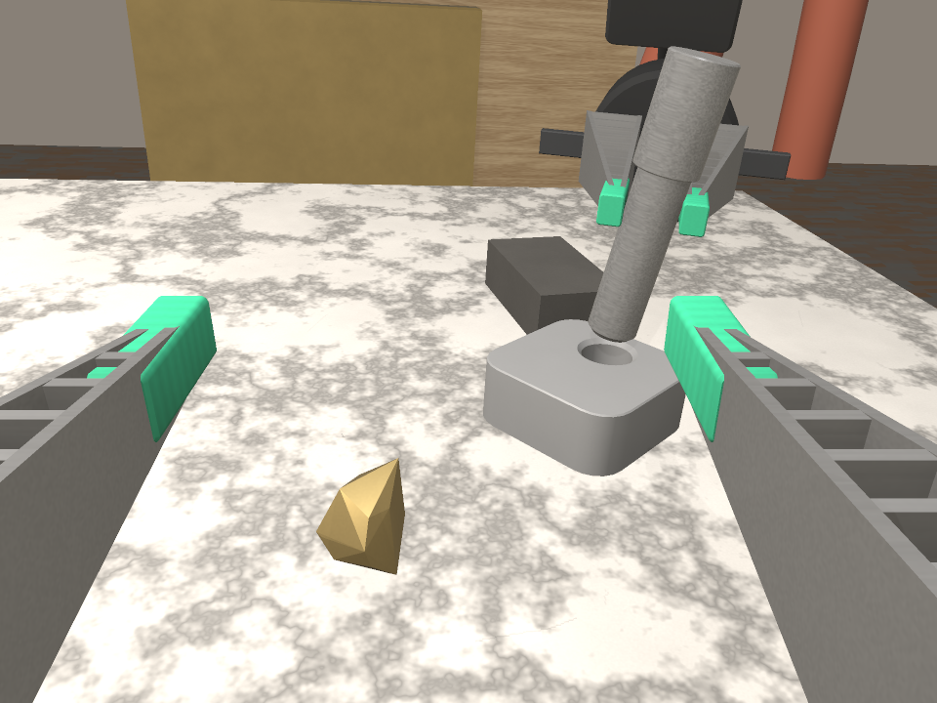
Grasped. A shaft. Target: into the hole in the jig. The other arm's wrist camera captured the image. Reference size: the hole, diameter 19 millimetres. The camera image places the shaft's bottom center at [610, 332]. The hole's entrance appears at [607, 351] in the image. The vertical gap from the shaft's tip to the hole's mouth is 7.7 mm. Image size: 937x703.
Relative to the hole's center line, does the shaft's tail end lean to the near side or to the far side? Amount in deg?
0°
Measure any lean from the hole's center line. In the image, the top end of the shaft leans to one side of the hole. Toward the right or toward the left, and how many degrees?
Toward the right, 9°
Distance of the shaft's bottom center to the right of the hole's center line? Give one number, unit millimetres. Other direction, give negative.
0.1
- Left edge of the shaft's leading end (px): [592, 327]
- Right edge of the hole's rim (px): [633, 354]
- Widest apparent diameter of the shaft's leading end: 39 px
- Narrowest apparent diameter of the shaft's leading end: 16 px
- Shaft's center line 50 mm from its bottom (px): [654, 203]
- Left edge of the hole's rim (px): [581, 347]
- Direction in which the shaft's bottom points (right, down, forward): [-0.20, 0.85, 0.48]
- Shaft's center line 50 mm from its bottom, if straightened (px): [630, 199]
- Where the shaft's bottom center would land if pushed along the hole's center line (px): [607, 351]
